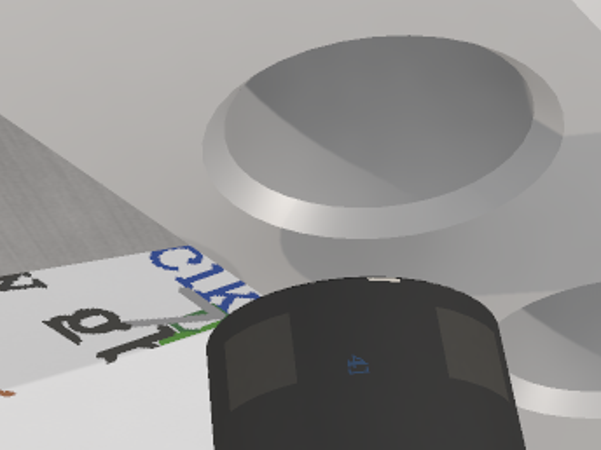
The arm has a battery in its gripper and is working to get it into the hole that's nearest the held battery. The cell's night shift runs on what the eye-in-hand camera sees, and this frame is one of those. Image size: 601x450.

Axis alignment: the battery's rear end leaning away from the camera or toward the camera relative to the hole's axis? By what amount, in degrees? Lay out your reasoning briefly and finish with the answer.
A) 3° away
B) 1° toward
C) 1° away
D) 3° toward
If it were straight, the battery would be seen about 64° from end-on
It's seen about 67° from end-on
Its rear end leans 67 - 64 = 3° away from the camera, so its tip points toward the camera
So: A
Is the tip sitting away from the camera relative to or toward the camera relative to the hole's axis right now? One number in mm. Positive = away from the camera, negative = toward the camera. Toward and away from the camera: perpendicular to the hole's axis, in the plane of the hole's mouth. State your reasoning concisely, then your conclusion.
Tip at (350, 339), hole at (380, 145)
Gap along the axis ≈ 8.0 mm
Pushed straight in, it lands at (336, 239)
Its miss has a component of 89.1 px away from the camera
Scale that way ≈ 7.35 px/mm
Offset = 89.1 / 7.35 = 12.1 mm
So: 12.1
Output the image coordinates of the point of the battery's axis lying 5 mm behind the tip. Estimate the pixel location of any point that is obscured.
(360, 408)
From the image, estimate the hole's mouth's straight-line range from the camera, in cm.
11.0 cm
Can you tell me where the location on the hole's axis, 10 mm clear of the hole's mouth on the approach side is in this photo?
(402, 275)
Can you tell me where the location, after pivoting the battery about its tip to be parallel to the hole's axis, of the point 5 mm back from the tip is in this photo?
(359, 407)
